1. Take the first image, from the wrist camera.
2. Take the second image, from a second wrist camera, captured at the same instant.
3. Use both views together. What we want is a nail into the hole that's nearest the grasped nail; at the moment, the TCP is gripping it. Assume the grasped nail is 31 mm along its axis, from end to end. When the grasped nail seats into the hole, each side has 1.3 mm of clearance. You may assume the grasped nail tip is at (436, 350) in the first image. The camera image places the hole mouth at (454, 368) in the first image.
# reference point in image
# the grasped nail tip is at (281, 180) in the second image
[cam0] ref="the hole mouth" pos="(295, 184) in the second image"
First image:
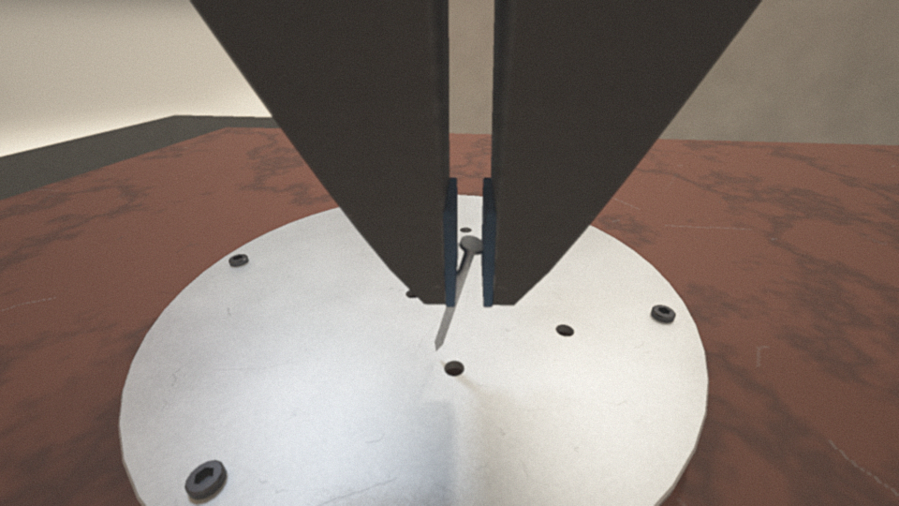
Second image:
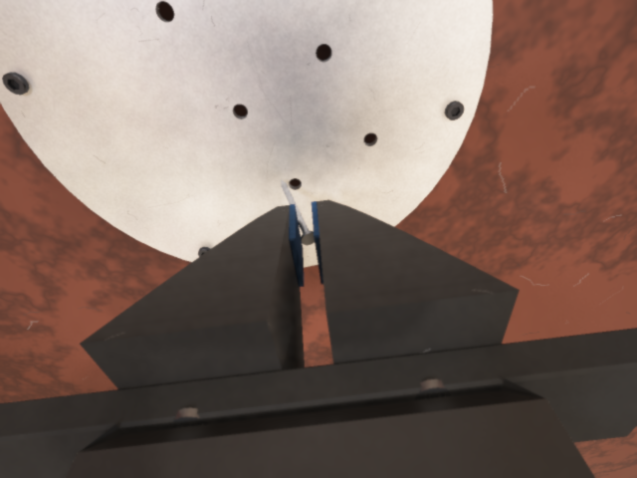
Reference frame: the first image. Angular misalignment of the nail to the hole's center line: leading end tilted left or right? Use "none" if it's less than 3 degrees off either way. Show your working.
Leading end at (436, 350)
30 mm back along its center line: (470, 248)
If it were straight, that would be at (430, 233)
The difference has a component of 39.8 px right
At about 5.48 px/mm, that's 39.8 / 5.48 = 7.3 mm
Its tail end leans asin(7.3 / 30) = 14° that way, so its leading end points left
Answer: Left
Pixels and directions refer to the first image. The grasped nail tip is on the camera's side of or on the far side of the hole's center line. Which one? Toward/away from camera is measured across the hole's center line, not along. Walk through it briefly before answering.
The first image: leading end at (436, 350), hole at (454, 368)
The second image: leading end at (281, 180), hole at (295, 184)
Let g be the gap along the axis, d the offset away from the first image's camera, and s the offset to the right in the first image
s ≈ -3.9 mm
In the first image it looks 3.9 mm out along the axis: 0.67 g + 0.74 d + 0.03 s = 3.9
In the second image it looks -1.3 mm out along the axis: 0.48 g - 0.85 d - 0.2 s = -1.3
Solving: g = 2.0 mm, d = 3.6 mm
Answer: Far side
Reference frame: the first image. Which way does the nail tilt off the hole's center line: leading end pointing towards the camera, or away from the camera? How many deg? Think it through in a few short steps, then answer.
If it were straight, the nail would be seen about 45° from end-on
It's seen about 38° from end-on
Its tail end leans 45 - 38 = 7° towards the camera, so its leading end points away from the camera
Answer: 7 degrees away
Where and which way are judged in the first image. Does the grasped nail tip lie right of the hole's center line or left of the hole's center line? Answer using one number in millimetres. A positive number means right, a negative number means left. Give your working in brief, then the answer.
Leading end at (436, 350), hole at (454, 368)
Gap along the axis ≈ 2.0 mm
Pushed straight in, it lands at (436, 357)
Its miss has a component of 17.3 px left
Scale that way ≈ 4.44 px/mm
Offset = 17.3 / 4.44 = 3.9 mm
Answer: -3.9
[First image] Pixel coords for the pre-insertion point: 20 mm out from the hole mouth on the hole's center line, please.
(452, 296)
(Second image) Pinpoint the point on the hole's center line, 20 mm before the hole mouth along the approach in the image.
(295, 215)
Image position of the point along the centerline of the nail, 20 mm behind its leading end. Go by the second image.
(297, 215)
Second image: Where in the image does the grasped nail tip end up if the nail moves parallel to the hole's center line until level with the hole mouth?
(281, 177)
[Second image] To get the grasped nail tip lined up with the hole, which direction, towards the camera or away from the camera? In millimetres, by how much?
2.4 mm away
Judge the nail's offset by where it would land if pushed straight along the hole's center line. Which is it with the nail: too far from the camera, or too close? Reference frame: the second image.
Too close to the camera, 2.4 mm.
